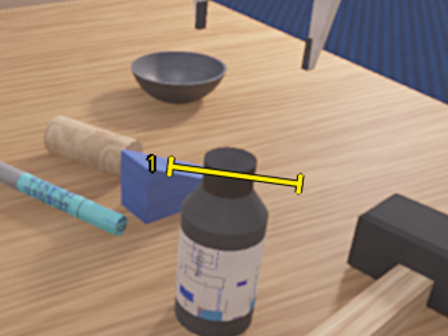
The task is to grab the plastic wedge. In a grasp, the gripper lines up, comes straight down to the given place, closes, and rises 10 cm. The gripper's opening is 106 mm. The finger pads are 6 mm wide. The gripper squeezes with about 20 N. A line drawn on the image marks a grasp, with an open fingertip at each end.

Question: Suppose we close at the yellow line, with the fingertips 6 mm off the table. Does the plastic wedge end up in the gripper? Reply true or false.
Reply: false
